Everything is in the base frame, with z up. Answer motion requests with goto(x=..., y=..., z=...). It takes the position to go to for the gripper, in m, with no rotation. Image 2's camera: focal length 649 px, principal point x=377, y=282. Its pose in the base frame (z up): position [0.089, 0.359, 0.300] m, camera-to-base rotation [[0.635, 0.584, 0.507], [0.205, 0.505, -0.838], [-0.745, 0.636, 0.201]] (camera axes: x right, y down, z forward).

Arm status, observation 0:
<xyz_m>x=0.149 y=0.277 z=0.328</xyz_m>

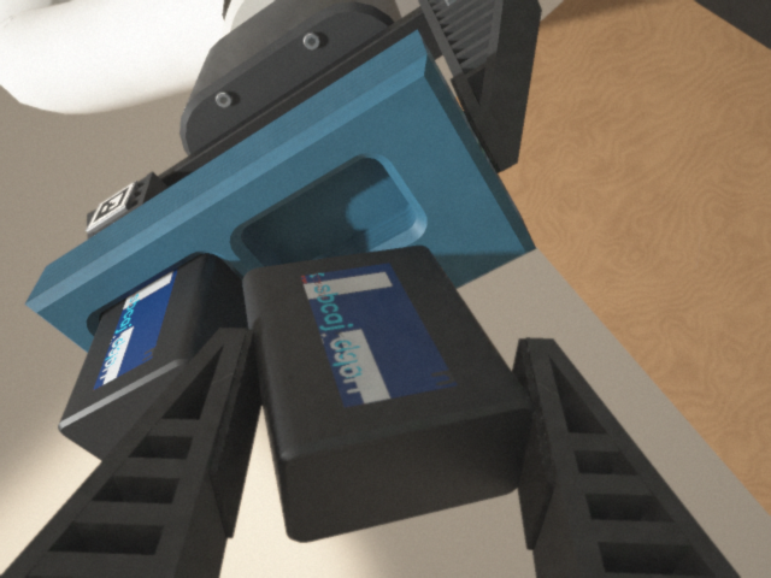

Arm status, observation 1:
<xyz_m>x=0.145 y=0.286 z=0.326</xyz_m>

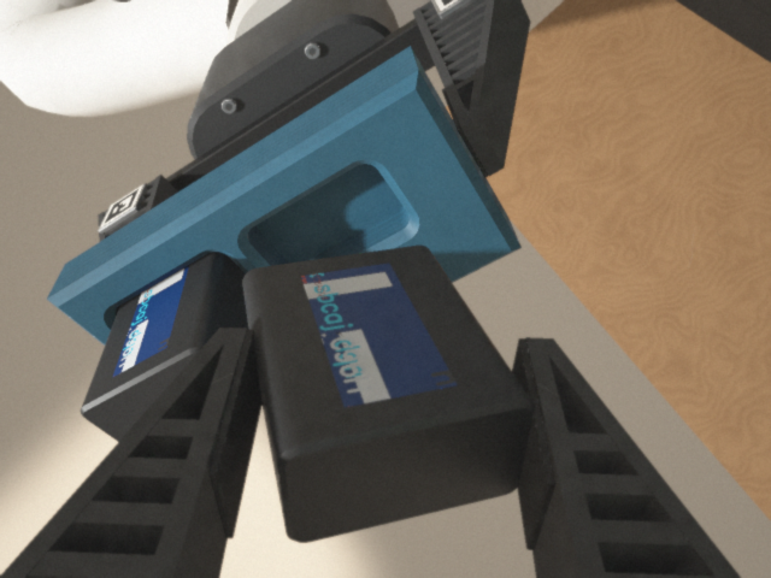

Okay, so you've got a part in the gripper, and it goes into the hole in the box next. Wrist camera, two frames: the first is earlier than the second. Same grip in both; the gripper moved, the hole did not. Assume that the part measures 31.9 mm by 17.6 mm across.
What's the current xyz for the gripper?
x=0.145 y=0.286 z=0.326
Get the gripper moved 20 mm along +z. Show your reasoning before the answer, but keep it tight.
Now at x=0.145 y=0.286 z=0.326
Move by x=0.000 y=0.000 z=0.020
x: 0.145 + 0.000 = 0.145
y: 0.286 + 0.000 = 0.286
z: 0.326 + 0.020 = 0.346
Answer: goto(x=0.145, y=0.286, z=0.346)
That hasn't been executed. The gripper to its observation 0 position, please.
goto(x=0.149, y=0.277, z=0.328)
